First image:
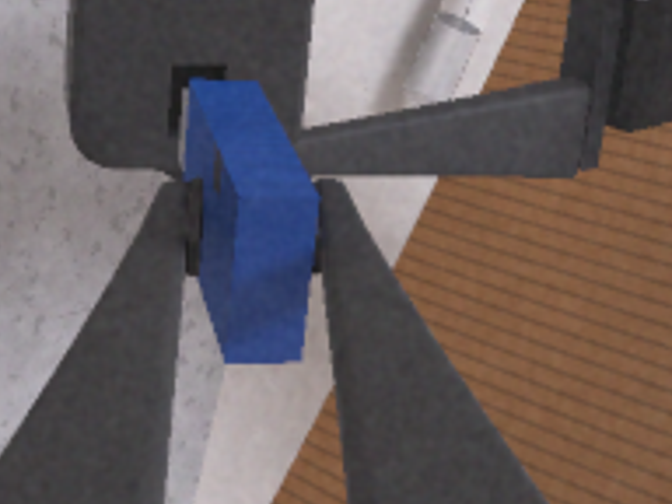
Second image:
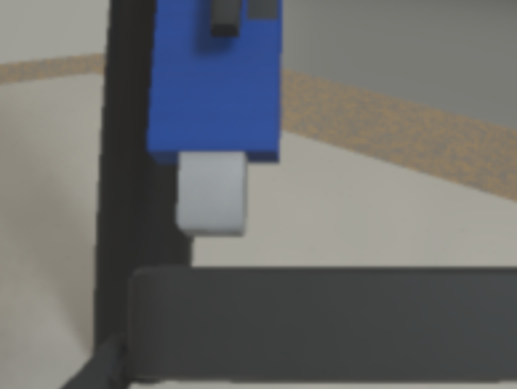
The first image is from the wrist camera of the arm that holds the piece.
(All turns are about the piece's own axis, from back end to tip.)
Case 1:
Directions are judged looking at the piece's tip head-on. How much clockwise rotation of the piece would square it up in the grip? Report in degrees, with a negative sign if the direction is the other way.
5.3
